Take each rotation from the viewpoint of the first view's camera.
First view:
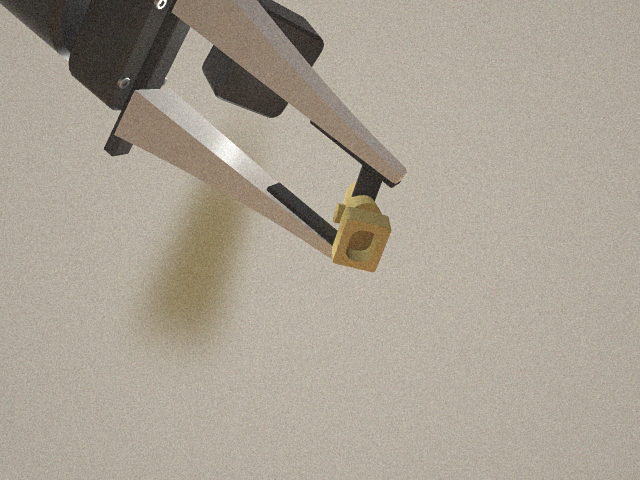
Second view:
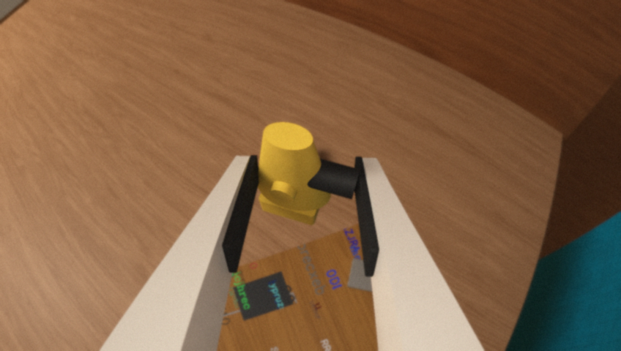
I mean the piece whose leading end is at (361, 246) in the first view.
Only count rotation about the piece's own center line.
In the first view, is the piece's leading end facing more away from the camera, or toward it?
Toward
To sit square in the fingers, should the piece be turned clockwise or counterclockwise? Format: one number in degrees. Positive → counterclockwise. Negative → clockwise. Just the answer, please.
-16
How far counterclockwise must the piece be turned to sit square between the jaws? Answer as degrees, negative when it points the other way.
-16
